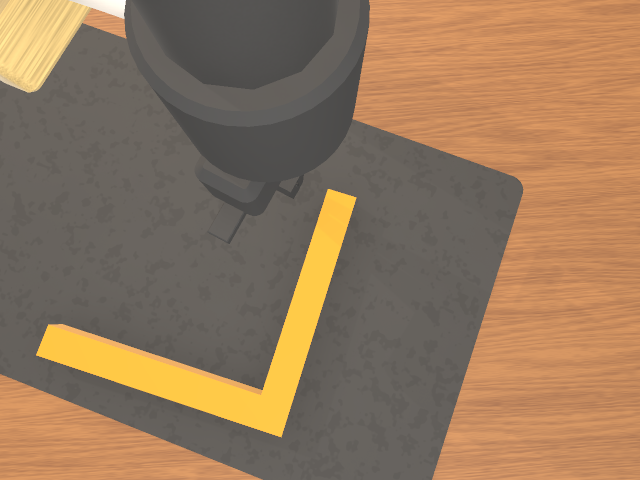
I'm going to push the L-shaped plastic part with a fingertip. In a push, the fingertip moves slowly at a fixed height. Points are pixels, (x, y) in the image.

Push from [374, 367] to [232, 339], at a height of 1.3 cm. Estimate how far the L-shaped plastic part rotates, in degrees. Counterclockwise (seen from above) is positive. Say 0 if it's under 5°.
0
